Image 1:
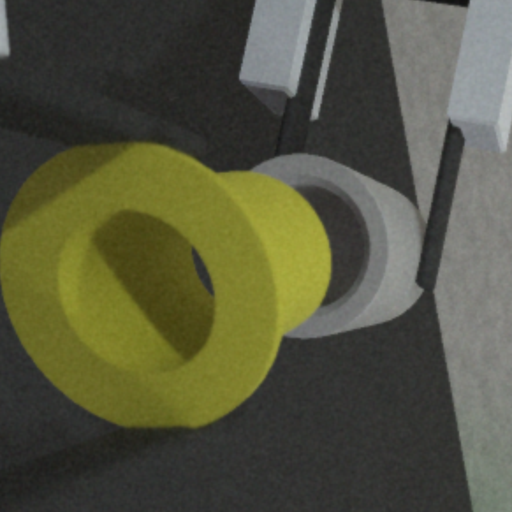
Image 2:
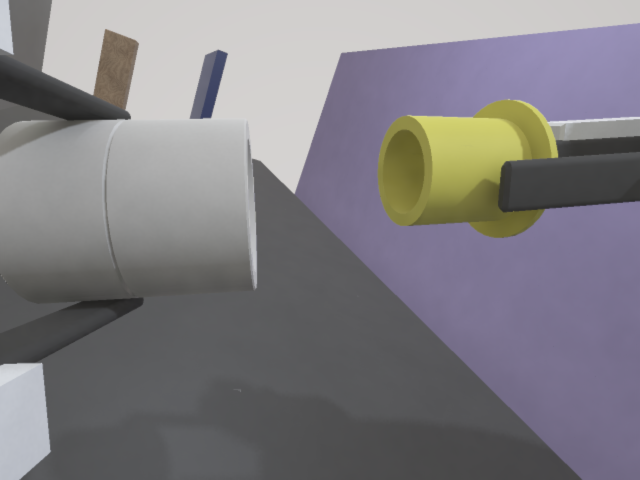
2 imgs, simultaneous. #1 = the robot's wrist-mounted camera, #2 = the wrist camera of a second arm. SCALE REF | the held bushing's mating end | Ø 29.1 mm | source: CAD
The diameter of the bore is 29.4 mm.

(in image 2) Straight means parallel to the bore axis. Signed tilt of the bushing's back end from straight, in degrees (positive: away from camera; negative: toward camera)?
+11°
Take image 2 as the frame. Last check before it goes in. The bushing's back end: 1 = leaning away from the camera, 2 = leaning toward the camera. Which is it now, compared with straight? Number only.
1
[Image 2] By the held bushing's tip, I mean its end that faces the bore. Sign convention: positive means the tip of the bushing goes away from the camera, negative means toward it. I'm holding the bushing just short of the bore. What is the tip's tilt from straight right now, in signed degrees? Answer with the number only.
-11
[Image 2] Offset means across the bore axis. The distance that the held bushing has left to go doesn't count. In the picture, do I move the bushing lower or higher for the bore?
Move it lower in the picture.
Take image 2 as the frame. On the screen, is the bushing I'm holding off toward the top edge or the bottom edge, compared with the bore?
top
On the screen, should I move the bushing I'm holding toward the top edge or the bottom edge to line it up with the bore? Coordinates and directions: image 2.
bottom
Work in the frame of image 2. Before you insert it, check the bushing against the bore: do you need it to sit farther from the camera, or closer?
Closer
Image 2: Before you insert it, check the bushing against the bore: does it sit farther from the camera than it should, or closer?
Farther
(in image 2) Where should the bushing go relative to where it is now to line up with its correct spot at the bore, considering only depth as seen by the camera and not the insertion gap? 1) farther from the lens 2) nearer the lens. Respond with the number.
2
